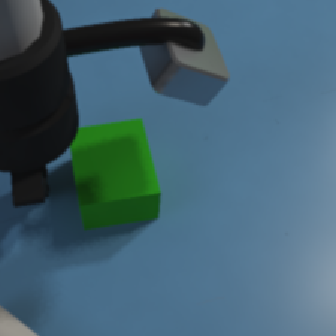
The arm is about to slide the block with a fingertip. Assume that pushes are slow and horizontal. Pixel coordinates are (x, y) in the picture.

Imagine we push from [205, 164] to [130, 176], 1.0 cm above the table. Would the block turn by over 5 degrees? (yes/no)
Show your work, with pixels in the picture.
In the picture, it goes mostly left.
The center of mass is at [113, 173]. Projected to the push's height, it's at [113, 179].
The push's line passes through the center of mass.
Pushing left, through the center of mass, slides it with almost no turn.
Answer: no
